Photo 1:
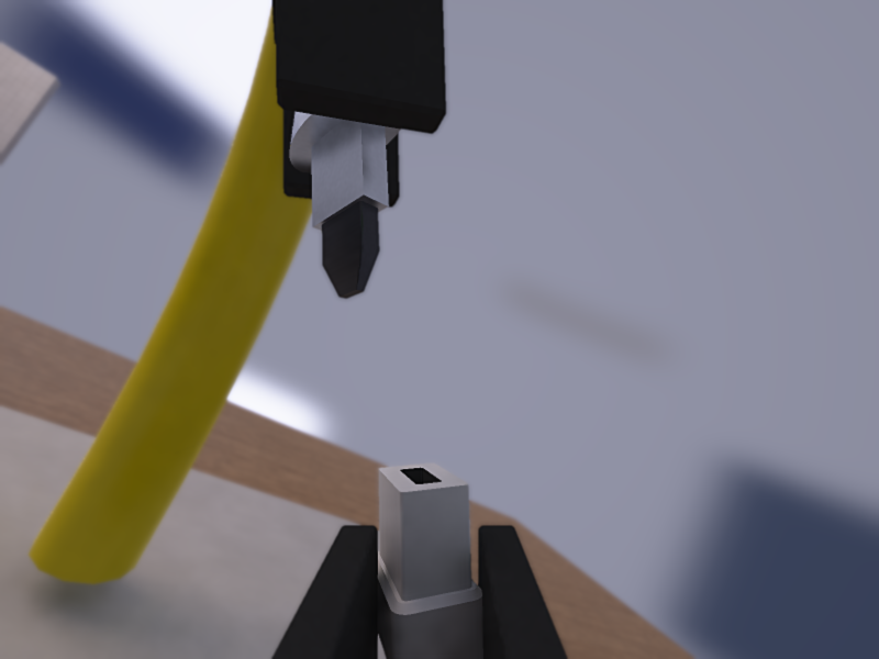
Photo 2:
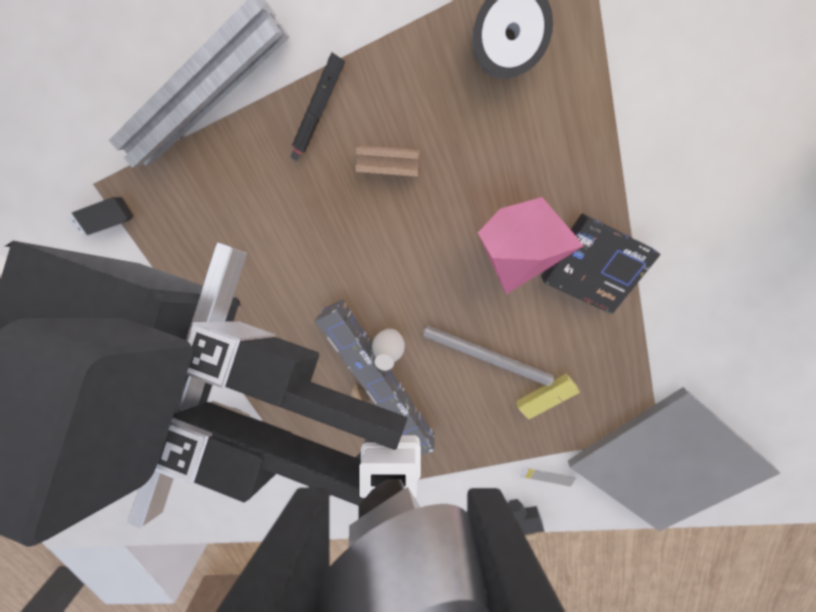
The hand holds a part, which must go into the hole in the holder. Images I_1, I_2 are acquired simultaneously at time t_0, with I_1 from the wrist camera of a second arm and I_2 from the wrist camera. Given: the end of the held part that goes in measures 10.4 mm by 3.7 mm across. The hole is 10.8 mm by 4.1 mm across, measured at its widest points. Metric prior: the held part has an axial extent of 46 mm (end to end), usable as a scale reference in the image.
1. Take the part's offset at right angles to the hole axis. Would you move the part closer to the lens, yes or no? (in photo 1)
No

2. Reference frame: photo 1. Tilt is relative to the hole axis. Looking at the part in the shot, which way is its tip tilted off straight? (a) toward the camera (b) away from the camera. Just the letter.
a

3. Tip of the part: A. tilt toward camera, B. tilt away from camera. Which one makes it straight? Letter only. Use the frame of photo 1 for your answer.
B

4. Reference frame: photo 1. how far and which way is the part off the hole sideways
10.0 mm left

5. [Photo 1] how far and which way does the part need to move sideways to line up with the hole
10.0 mm right

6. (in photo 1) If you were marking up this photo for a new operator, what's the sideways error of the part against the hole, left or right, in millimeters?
Left, 10.0 mm
